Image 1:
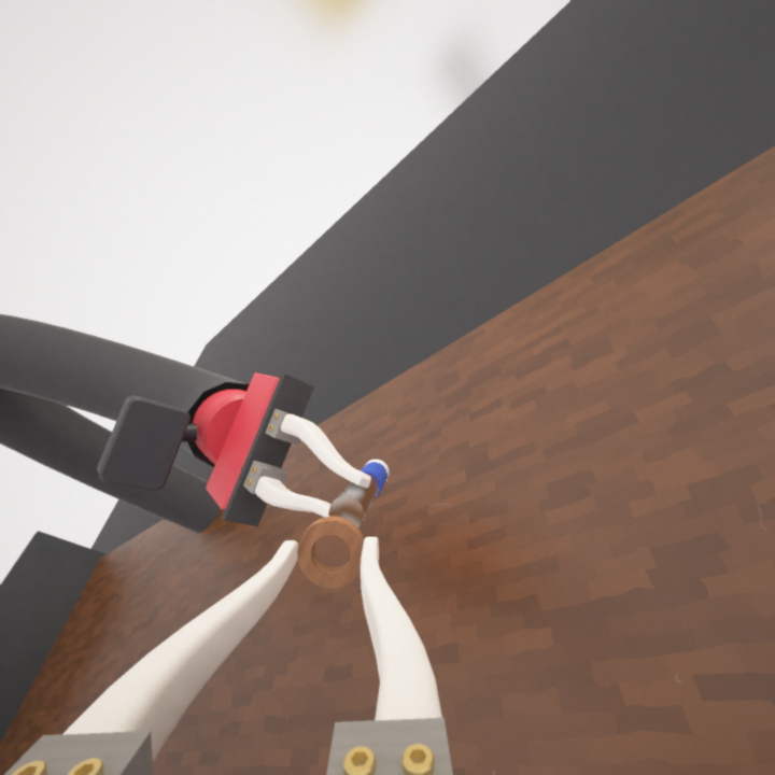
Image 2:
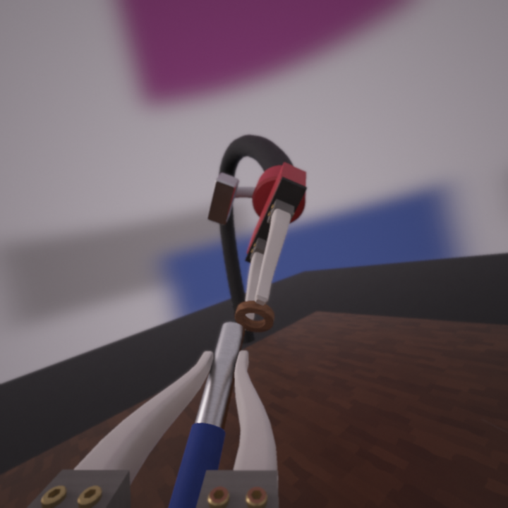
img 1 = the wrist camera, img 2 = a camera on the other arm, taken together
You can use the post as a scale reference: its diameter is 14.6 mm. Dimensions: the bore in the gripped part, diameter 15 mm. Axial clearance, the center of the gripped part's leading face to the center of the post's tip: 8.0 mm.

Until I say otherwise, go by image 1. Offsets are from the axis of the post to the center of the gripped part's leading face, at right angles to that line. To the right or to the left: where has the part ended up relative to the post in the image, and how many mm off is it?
To the left, 3.2 mm
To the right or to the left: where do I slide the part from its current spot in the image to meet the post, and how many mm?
To the right, 3.2 mm
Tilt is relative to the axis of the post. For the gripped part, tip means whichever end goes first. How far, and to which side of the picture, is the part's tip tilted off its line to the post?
3° to the left
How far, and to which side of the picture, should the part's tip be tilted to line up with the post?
3° to the right
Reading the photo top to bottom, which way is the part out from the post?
Toward the bottom
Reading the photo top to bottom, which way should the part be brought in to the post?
Toward the top
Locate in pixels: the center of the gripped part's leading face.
[333, 548]
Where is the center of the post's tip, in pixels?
[345, 514]
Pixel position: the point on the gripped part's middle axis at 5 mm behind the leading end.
[331, 553]
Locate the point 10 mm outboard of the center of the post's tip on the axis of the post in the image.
[340, 521]
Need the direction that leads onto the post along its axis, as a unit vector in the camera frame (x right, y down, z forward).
[0.10, 0.03, 1.00]
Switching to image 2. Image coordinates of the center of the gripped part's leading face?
[253, 320]
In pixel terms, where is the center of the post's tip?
[233, 328]
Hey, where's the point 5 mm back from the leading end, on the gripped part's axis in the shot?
[255, 314]
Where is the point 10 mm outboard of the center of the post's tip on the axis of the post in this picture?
[236, 315]
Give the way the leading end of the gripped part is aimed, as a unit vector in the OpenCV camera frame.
[-0.18, 0.62, -0.76]
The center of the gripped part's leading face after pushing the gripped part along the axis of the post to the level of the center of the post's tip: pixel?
[251, 331]
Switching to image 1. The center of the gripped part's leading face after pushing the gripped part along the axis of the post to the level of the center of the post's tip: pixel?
[338, 541]
